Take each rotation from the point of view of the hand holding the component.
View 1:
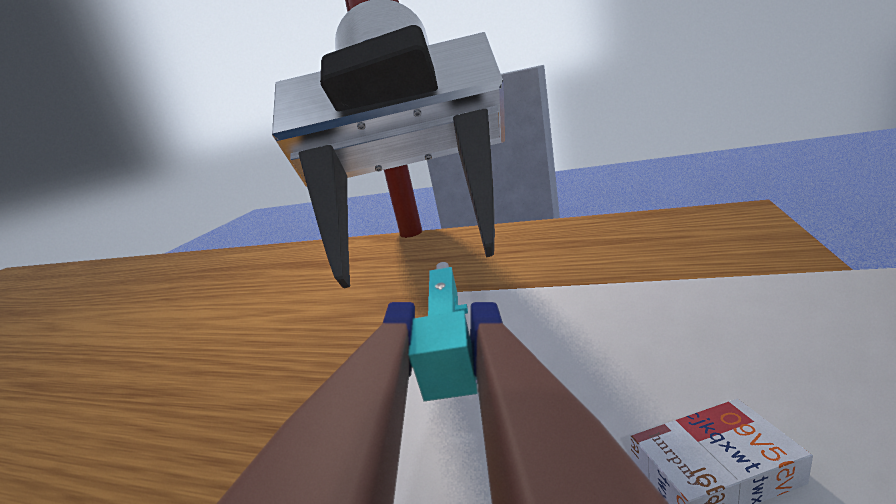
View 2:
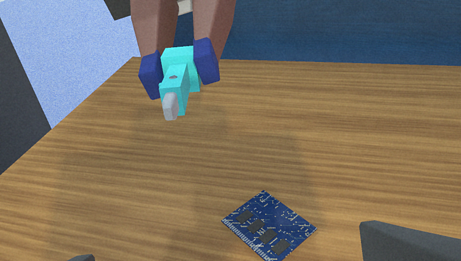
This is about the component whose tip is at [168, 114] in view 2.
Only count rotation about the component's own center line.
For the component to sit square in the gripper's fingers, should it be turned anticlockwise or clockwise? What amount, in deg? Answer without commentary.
clockwise, 12 degrees

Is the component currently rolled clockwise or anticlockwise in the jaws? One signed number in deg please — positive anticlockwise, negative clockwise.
12
